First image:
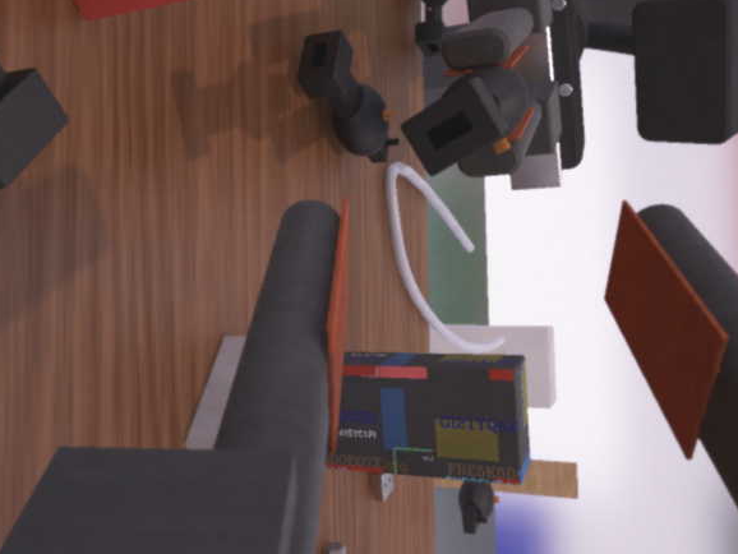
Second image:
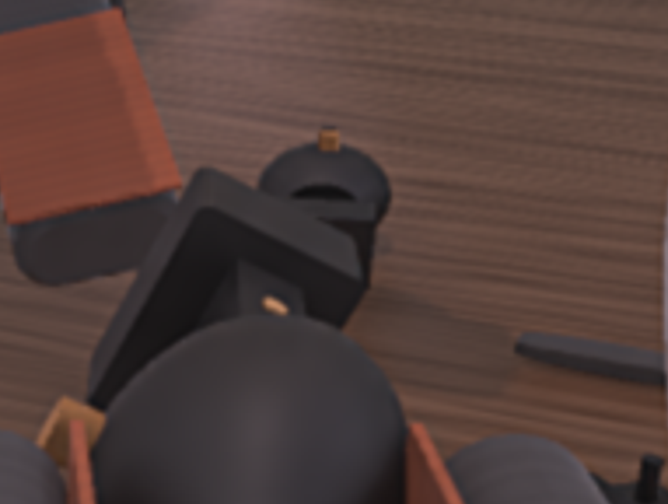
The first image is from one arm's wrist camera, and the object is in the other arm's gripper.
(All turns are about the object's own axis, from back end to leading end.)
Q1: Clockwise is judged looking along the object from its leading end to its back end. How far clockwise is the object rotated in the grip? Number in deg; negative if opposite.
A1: -24.9
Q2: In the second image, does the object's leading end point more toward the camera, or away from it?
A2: Away
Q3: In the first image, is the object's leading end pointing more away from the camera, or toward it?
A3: Toward
